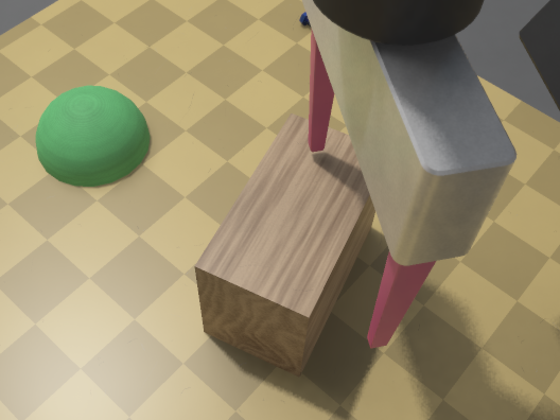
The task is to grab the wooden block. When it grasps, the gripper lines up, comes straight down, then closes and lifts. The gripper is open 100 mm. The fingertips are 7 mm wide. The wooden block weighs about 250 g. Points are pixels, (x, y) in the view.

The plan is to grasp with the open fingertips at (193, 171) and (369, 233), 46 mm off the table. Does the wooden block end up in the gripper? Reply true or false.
true
